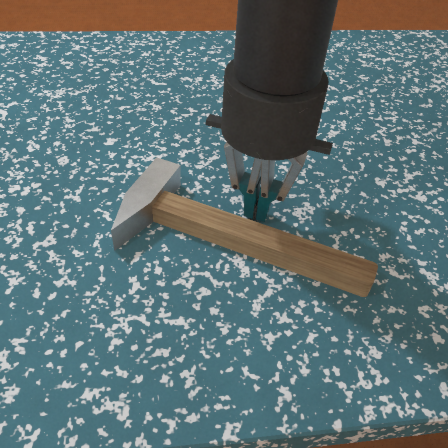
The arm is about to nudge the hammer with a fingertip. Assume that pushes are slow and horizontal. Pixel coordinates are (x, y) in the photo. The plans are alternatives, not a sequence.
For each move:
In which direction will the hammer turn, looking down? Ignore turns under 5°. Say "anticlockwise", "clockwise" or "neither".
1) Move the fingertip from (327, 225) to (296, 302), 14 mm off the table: clockwise
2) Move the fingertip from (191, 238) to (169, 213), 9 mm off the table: anticlockwise
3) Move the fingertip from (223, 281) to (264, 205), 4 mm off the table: anticlockwise
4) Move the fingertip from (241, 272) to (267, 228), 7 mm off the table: anticlockwise
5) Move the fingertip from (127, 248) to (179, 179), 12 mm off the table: anticlockwise
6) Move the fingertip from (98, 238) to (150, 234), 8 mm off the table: anticlockwise
